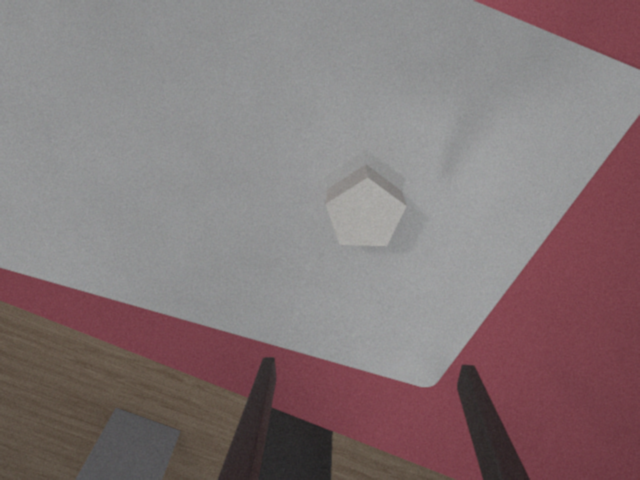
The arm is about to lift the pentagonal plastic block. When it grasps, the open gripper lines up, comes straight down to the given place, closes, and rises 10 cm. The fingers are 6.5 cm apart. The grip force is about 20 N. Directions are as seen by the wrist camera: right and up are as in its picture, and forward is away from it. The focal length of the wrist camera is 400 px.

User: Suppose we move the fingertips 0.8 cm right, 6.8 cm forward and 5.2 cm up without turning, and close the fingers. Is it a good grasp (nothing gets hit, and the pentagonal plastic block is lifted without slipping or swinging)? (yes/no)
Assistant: yes

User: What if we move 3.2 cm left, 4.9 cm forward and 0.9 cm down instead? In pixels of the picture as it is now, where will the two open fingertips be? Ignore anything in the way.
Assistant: [221, 354] and [356, 359]

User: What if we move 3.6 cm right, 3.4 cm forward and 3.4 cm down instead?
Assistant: [365, 420] and [515, 427]

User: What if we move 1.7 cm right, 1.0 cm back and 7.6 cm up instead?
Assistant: [322, 151] and [521, 153]

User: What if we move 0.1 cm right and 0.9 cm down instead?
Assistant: [278, 391] and [461, 399]

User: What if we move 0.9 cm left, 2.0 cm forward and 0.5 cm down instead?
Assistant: [258, 364] and [418, 370]

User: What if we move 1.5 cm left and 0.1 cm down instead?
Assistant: [233, 370] and [415, 377]

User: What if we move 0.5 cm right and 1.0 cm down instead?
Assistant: [290, 396] and [474, 404]
